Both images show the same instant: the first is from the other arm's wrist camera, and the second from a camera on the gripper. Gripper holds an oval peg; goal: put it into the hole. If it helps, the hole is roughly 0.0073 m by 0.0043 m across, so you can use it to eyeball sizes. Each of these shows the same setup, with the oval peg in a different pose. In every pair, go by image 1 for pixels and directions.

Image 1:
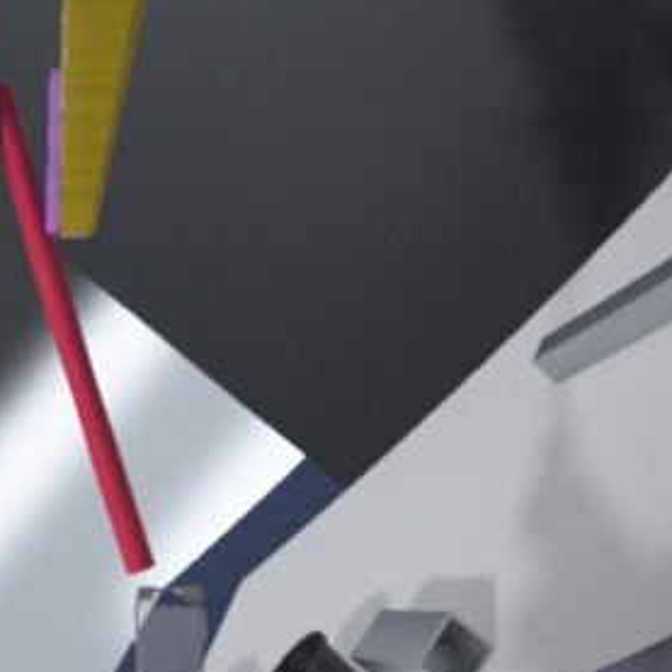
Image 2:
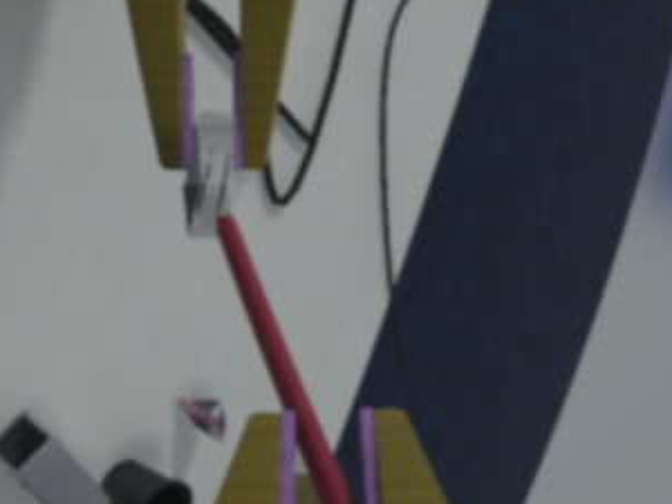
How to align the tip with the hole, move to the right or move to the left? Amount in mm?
3.7 mm right
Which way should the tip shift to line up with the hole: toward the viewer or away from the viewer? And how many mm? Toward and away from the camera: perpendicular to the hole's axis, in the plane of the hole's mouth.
1.5 mm toward
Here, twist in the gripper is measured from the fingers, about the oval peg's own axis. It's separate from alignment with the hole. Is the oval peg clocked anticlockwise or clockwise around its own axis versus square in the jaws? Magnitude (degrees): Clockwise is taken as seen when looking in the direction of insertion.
1.4° clockwise
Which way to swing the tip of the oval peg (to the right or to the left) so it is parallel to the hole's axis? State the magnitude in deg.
17.6° left
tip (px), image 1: x=141, y=570
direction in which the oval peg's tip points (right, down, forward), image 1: [0.31, 0.93, -0.21]

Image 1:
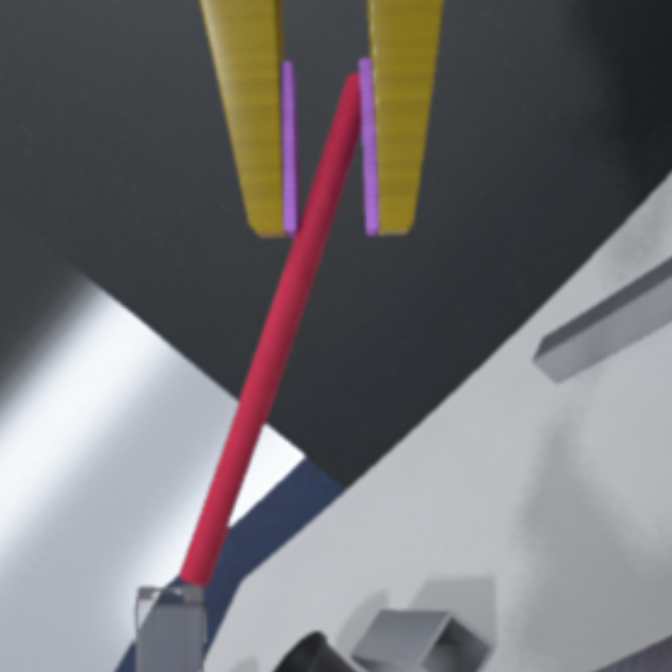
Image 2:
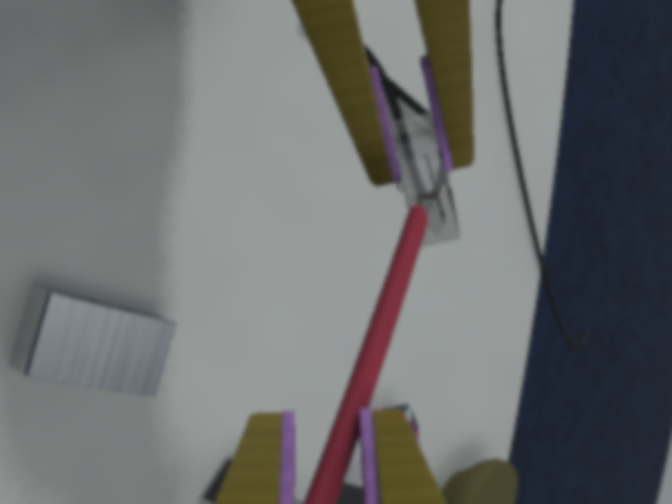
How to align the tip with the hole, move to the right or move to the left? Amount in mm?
3.0 mm left
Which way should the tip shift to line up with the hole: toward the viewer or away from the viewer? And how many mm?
2.5 mm away
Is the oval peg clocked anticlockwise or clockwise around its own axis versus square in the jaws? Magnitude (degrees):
1.6° anticlockwise
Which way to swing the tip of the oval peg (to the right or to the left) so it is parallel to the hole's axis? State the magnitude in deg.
19.5° right
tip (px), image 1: x=192, y=580
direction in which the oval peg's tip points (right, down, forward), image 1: [-0.34, 0.93, -0.17]

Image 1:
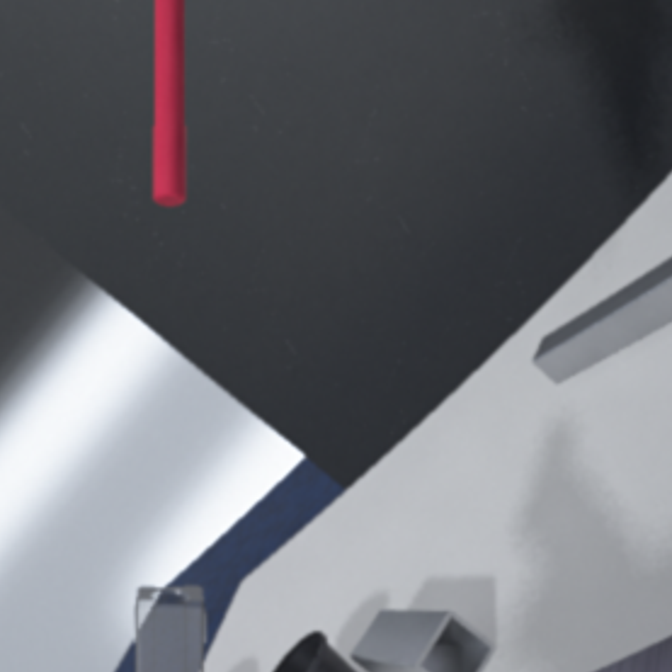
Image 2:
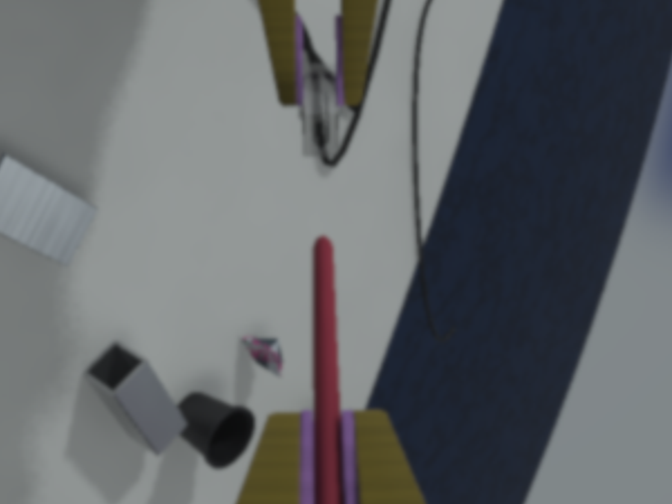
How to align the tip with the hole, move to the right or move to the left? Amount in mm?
0.0 mm
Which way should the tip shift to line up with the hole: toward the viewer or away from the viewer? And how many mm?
0.0 mm
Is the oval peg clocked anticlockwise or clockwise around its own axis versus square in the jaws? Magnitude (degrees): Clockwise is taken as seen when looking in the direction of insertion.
0.0°
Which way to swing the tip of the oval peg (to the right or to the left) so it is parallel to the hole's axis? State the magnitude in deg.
0.0°
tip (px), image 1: x=169, y=201
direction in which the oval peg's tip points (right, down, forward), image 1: [0.00, 1.00, -0.07]

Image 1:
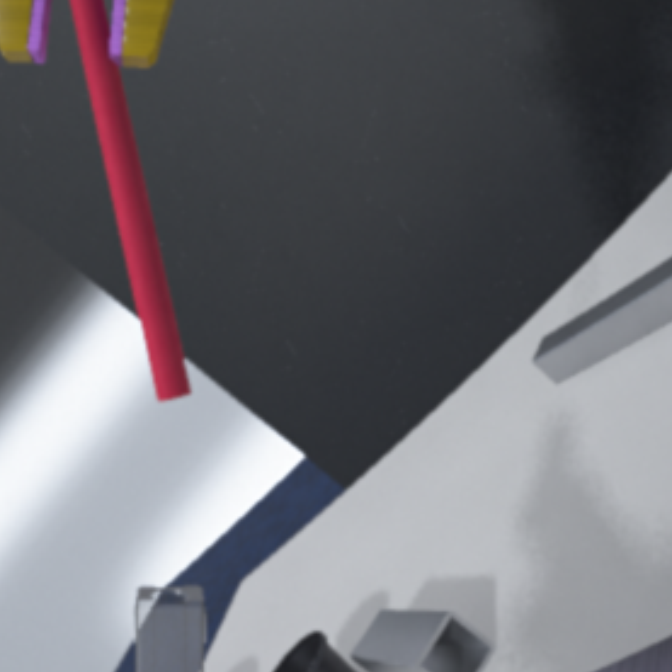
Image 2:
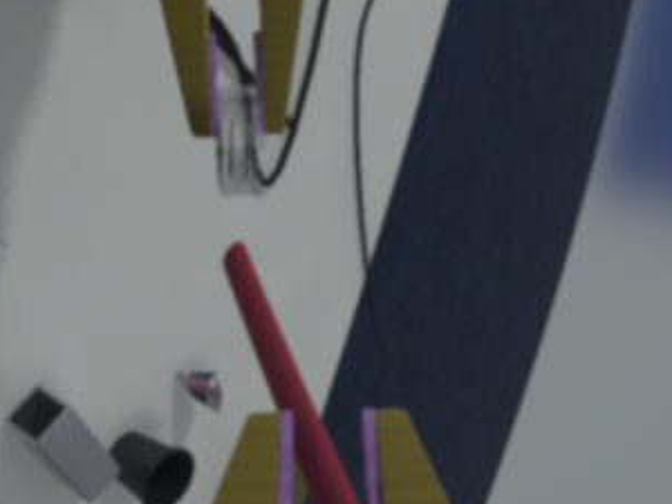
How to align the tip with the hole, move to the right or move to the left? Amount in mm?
0.7 mm left
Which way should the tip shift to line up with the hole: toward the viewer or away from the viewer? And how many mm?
4.5 mm toward
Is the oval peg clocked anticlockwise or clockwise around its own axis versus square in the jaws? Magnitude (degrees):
25.6° clockwise
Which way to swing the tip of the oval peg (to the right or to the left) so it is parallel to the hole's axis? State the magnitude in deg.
12.6° left
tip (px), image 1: x=175, y=398
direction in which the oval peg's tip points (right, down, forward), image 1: [0.22, 0.97, -0.07]

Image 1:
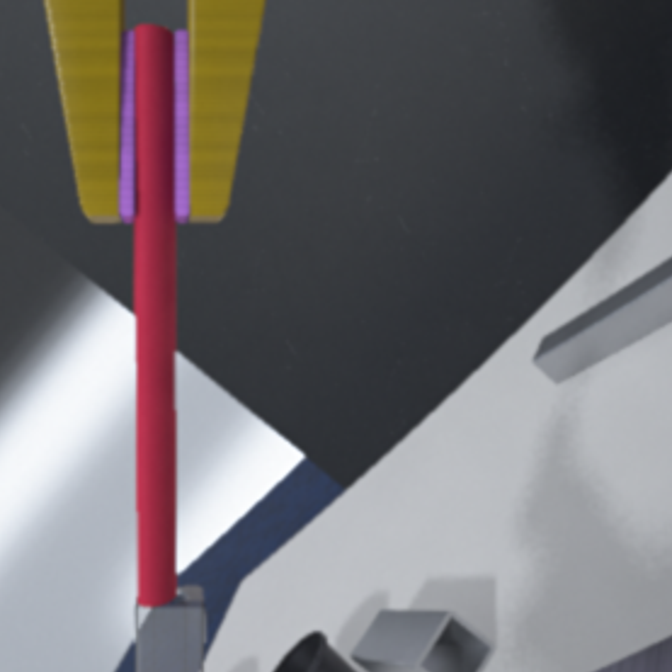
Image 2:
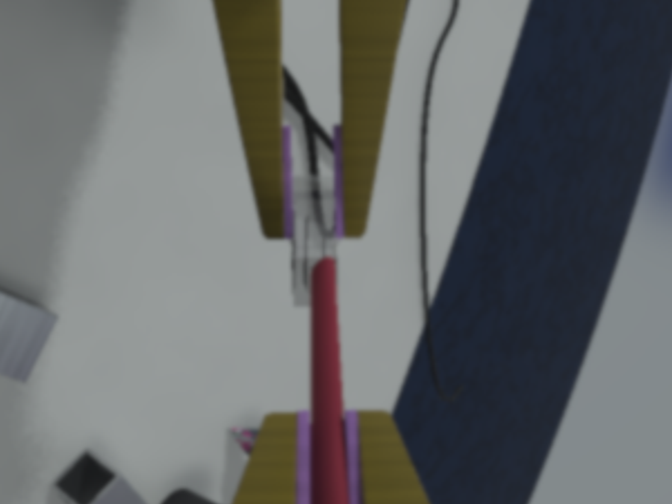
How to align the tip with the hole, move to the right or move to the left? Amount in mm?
1.6 mm right
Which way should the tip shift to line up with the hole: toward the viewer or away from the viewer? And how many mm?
3.2 mm away
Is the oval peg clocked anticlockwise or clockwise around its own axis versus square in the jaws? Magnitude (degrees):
30.8° clockwise
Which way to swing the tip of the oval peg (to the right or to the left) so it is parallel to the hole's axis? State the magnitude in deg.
0.2° left
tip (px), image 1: x=157, y=599
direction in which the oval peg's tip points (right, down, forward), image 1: [0.00, 1.00, 0.02]
